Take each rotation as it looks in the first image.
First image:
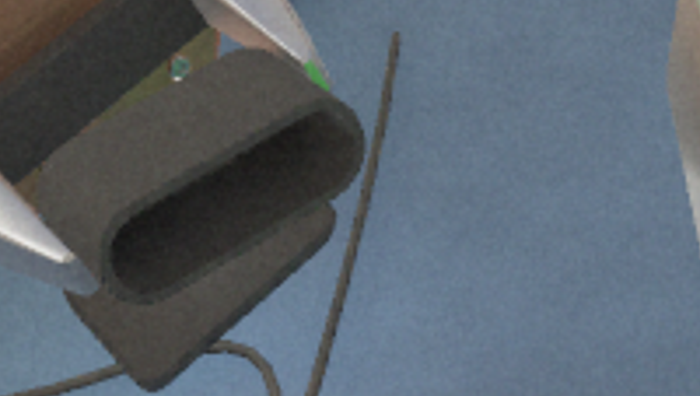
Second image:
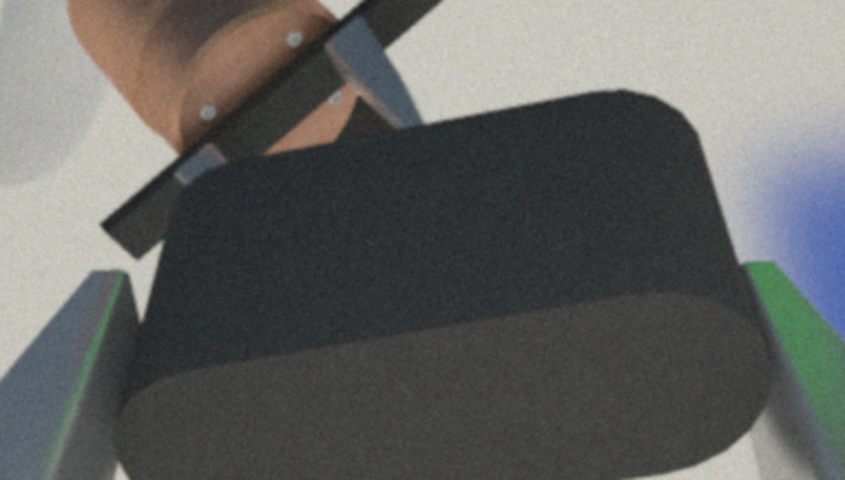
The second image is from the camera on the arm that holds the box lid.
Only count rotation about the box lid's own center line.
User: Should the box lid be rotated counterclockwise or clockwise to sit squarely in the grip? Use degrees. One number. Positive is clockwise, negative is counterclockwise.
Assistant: -12
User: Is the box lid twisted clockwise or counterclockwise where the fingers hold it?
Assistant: Clockwise
